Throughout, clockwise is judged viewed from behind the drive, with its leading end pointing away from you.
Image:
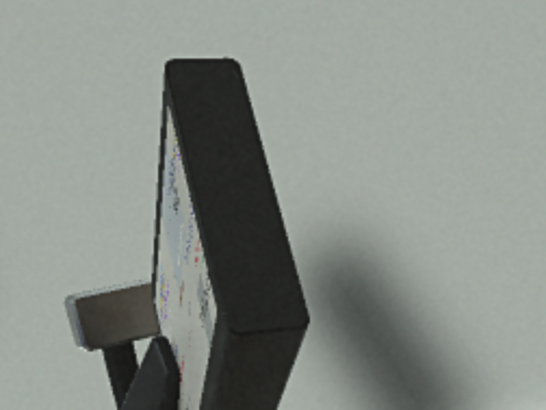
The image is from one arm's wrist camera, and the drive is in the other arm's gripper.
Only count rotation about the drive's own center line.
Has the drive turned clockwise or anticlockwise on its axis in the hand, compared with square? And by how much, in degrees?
8 deg anticlockwise
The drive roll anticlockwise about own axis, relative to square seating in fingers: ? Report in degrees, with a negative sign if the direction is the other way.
8
